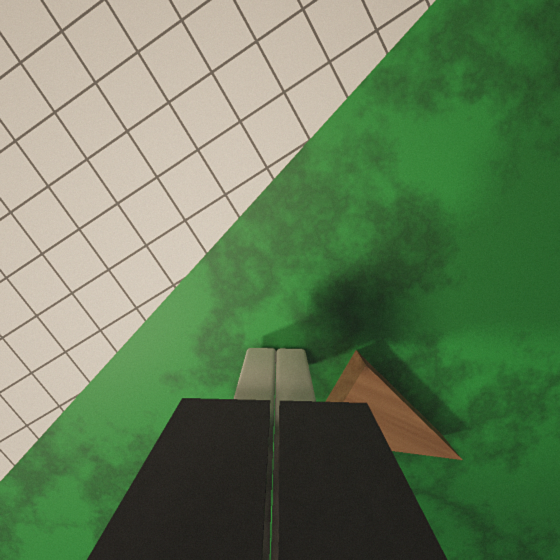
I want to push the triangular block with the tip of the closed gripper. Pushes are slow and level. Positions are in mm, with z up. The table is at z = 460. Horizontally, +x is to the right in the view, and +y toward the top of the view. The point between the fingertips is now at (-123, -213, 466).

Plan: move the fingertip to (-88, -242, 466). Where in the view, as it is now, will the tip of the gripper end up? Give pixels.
(359, 426)

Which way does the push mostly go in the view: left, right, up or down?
right

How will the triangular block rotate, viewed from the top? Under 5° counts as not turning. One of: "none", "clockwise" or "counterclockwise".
counterclockwise
